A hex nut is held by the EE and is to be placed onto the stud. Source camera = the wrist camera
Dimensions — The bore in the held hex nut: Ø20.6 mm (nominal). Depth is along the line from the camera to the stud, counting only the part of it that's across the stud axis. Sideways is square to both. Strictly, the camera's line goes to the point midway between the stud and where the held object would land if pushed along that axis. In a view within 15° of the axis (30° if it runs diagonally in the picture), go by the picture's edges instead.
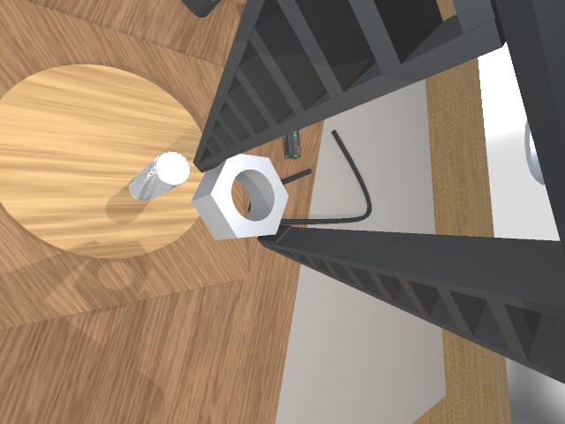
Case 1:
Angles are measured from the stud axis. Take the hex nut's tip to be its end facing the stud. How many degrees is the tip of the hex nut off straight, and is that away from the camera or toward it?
3°, toward the camera
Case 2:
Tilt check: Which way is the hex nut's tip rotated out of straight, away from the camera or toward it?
The tip is rotated 3° toward the camera.
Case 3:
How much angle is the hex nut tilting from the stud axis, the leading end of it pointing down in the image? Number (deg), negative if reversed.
1
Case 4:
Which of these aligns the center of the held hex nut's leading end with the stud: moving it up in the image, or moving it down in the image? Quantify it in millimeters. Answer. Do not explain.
25.9 mm up
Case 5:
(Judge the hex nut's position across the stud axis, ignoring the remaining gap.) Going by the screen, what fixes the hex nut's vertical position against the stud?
Bring it higher
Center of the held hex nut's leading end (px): (231, 201)
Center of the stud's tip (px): (173, 168)
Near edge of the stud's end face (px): (158, 174)
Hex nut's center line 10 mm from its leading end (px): (244, 198)
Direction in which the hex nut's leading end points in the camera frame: [-0.66, 0.12, 0.74]
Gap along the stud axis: 48.6 mm
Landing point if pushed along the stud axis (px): (190, 212)
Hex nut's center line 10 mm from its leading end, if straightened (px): (243, 198)
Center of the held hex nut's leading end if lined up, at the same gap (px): (210, 143)
